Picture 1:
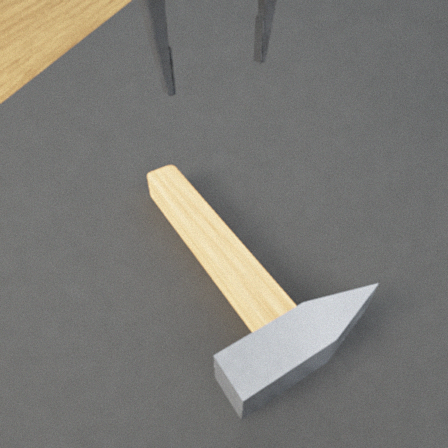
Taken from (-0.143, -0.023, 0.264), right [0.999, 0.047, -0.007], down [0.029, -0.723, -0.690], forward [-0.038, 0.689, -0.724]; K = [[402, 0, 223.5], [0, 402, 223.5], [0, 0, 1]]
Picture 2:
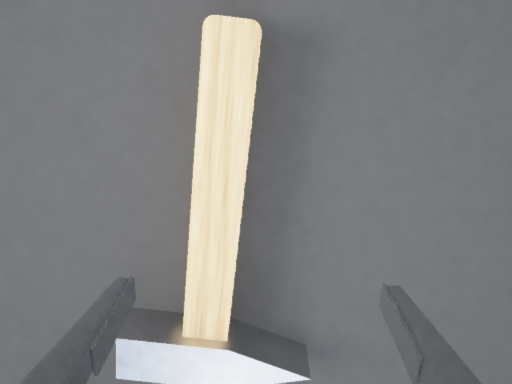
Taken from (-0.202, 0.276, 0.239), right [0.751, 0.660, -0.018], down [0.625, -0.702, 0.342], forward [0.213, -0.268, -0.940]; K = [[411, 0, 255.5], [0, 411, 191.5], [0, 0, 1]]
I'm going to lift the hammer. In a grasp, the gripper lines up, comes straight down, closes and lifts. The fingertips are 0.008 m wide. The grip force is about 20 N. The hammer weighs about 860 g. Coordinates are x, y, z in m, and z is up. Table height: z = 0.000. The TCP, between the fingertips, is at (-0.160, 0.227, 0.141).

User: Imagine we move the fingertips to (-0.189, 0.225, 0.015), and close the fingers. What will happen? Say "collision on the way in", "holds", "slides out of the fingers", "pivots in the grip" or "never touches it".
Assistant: pivots in the grip

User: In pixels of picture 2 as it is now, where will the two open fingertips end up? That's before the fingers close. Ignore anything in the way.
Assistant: (157, 132) and (280, 135)

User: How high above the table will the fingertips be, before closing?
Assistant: 0.015 m

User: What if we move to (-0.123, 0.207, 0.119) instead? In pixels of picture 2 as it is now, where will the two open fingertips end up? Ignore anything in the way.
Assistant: (206, 348) and (396, 354)
